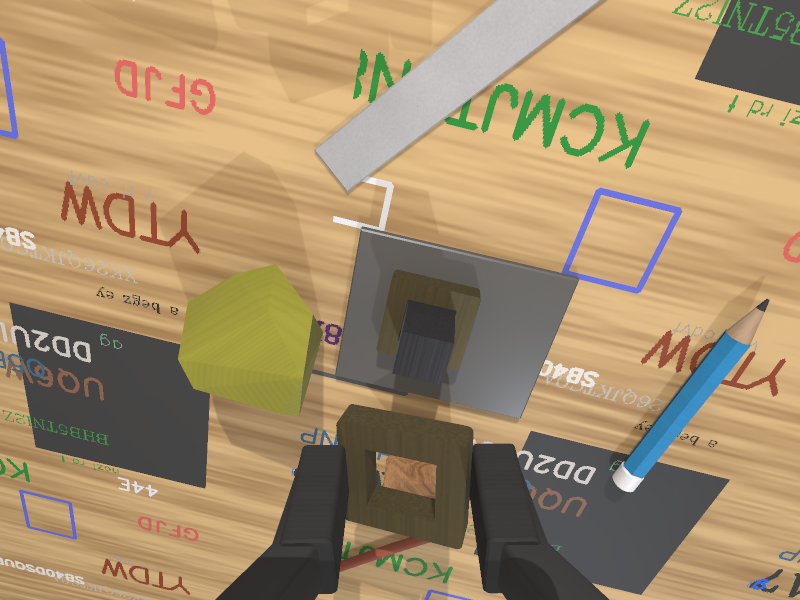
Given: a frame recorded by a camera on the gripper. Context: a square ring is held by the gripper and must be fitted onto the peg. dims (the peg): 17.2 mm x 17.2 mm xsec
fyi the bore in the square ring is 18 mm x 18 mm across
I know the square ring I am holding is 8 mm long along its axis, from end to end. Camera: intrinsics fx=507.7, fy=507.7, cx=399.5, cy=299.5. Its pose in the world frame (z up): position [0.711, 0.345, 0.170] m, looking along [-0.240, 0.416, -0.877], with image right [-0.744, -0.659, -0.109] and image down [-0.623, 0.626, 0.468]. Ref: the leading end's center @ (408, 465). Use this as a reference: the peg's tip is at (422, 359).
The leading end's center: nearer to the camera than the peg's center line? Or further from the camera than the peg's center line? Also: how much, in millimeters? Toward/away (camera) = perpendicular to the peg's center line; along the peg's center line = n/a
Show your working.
Leading end at (408, 465), peg at (422, 359)
Gap along the axis ≈ 42.9 mm
Pushed straight on, it lands at (420, 368)
Its miss has a component of 9.3 px further from the camera
Scale that way ≈ 2.49 px/mm
Offset = 9.3 / 2.49 = 3.7 mm
=> 3.7 mm further
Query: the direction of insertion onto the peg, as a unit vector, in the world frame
[0.00, 0.00, -1.00]
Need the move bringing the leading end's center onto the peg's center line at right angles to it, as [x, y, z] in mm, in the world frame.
[2.1, -3.1, 0.0]
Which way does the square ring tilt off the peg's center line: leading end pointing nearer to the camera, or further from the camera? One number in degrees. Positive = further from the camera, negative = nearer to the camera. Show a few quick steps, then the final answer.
Leading end at (408, 465)
10 mm back along its center line: (396, 493)
If it were straight, that would be at (404, 497)
The difference has a component of 1.7 px nearer to the camera
At about 2.89 px/mm, that's 1.7 / 2.89 = 0.6 mm
Its tail end leans asin(0.6 / 10) = 3° that way, so its leading end points further from the camera
=> 3
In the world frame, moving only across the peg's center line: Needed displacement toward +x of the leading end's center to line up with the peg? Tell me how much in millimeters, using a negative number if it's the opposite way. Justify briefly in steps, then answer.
Move to the right ≈ 0.2 mm, along [-0.80, -0.60, 0.00]
Move further from the camera ≈ -3.7 mm, along [-0.60, 0.80, 0.00]
x: 0.2 × -0.8 + -3.7 × -0.6 = 2.1 mm
=> 2.1
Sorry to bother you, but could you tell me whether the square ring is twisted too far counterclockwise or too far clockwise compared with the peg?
Counterclockwise
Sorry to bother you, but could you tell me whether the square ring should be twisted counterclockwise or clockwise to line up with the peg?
Clockwise
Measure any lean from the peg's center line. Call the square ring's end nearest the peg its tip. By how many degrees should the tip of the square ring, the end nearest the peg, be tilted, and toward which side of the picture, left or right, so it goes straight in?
12° to the left
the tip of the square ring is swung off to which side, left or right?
right
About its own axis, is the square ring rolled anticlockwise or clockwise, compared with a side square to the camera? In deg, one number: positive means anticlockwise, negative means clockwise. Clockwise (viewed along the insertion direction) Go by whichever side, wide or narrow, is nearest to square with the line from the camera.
18
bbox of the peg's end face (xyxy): [392, 331, 454, 385]
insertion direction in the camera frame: [0.11, -0.47, 0.88]
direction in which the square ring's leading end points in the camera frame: [0.31, -0.38, 0.87]
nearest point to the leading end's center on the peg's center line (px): (410, 455)
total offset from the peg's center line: 3.7 mm
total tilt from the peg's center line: 12°
